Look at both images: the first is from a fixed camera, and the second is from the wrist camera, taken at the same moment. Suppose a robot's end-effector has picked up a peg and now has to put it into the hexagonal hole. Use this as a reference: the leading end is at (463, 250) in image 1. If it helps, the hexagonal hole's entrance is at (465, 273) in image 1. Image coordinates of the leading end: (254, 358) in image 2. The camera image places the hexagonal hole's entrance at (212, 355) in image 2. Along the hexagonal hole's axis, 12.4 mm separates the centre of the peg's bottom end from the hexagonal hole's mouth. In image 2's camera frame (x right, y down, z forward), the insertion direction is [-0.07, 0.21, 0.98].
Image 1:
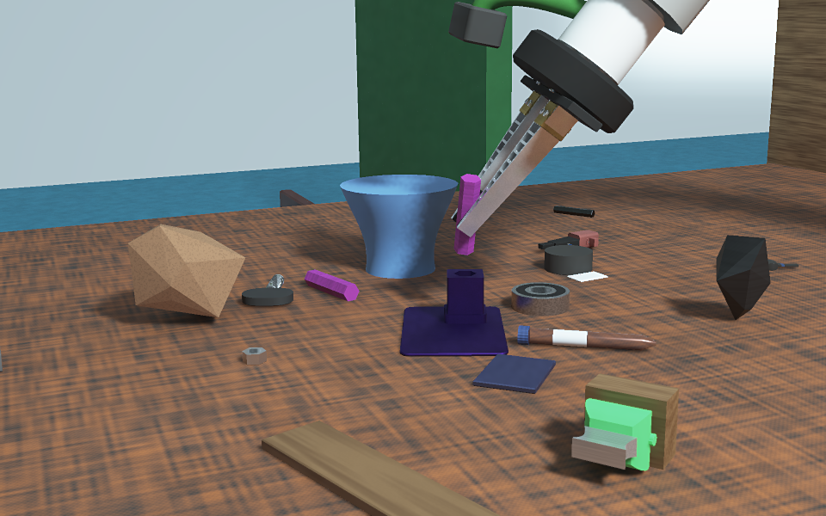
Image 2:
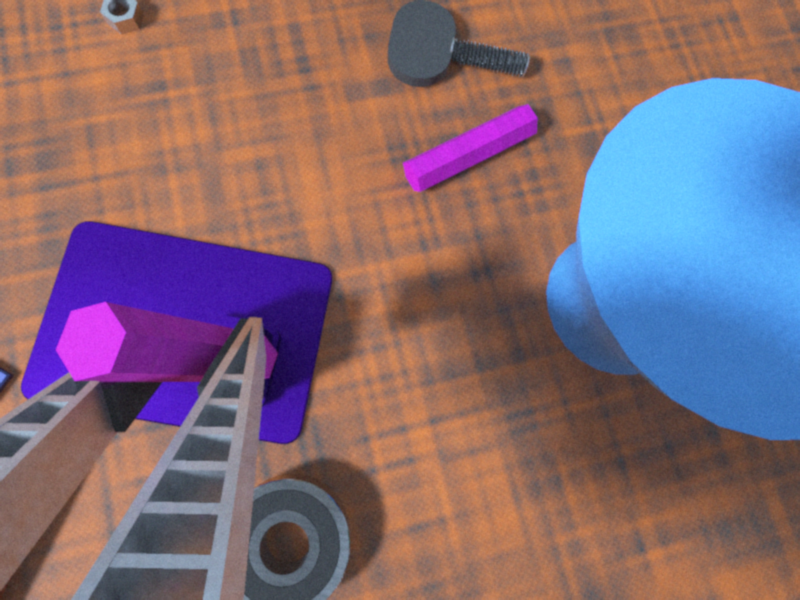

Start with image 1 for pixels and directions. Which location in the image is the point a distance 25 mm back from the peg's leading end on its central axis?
(466, 218)
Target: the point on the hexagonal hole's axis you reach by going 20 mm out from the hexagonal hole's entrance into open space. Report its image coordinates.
(465, 244)
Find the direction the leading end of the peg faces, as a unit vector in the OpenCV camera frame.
[-0.06, 0.86, 0.50]
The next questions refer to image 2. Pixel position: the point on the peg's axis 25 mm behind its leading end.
(199, 352)
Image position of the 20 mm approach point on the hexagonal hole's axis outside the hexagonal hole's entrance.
(190, 347)
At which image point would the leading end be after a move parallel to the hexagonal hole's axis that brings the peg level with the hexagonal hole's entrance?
(263, 362)
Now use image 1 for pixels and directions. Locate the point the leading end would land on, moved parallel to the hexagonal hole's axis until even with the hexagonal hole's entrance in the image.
(463, 267)
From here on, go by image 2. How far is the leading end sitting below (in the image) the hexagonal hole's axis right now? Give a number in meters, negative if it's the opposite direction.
0.0019
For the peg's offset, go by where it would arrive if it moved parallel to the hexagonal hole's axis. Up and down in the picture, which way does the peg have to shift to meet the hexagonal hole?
Up
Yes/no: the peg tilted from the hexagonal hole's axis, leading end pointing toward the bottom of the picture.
no
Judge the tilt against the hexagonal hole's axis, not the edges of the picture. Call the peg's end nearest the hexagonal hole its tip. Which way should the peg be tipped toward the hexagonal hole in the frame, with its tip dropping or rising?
dropping
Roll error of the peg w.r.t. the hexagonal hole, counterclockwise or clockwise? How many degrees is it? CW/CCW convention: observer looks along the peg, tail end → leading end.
9 degrees clockwise
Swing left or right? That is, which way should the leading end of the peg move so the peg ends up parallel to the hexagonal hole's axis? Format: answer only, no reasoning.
left
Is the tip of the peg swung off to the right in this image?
Yes.
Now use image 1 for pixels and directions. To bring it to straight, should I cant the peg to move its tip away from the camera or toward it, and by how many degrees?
Tip toward the camera, 16°
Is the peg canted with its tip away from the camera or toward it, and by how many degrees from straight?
Tip away from the camera, 16°
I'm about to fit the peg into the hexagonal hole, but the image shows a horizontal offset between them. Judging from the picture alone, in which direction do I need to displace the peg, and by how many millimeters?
Right, 1.0 mm.
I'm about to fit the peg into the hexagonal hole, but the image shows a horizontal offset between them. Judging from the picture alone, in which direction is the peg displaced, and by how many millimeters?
Left, 1.0 mm.
